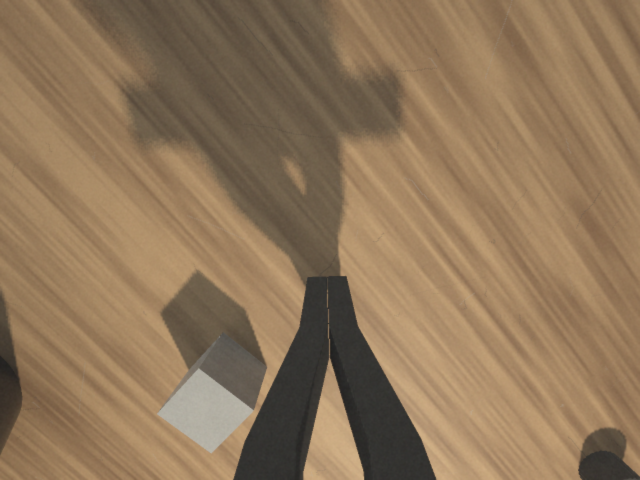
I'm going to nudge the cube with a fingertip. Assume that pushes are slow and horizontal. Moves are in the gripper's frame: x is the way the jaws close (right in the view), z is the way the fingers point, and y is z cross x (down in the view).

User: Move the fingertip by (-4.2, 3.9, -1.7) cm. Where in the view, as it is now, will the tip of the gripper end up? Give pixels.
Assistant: (240, 381)

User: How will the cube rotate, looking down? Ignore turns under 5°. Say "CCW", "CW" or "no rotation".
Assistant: CW

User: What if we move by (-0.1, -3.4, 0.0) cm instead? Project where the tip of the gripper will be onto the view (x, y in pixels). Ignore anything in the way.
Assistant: (323, 227)
